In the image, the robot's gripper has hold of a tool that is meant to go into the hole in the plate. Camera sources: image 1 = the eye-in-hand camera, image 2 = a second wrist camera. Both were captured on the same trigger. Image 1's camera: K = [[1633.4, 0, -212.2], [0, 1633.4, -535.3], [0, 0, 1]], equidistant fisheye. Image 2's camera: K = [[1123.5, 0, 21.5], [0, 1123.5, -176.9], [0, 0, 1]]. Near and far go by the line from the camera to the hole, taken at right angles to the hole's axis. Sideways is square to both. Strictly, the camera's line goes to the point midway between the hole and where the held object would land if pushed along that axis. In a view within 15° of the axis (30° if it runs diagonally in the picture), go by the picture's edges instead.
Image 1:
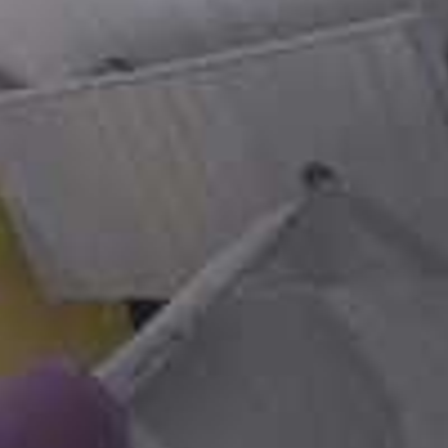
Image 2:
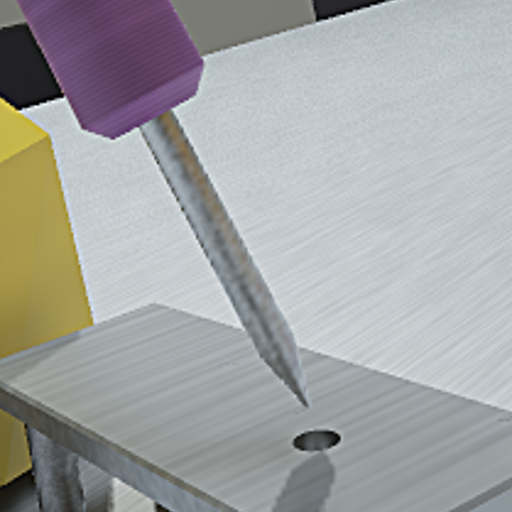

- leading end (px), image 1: (304, 198)
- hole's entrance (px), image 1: (320, 182)
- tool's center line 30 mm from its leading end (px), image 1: (60, 427)
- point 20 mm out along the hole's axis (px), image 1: (182, 299)
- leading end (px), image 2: (308, 406)
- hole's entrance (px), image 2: (316, 440)
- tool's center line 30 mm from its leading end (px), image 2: (132, 75)
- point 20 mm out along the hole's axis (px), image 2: (261, 192)
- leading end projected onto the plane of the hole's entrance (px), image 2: (316, 441)
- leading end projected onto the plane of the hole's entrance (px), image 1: (321, 183)
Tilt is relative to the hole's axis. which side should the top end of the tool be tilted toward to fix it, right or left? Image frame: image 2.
right
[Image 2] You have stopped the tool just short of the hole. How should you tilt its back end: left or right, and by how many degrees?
Right, 17°
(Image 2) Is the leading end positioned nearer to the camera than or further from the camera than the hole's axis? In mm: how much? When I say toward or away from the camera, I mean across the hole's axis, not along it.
0 mm
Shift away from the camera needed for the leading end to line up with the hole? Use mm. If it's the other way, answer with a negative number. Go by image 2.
0
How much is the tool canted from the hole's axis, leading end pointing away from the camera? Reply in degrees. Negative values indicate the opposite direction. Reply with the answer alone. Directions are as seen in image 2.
-5
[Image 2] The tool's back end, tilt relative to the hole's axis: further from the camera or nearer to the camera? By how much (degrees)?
further, 5°
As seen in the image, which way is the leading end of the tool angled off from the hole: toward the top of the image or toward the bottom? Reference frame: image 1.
top
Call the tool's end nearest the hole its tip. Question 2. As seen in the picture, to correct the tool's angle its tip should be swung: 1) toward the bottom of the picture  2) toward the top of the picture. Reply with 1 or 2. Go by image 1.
1
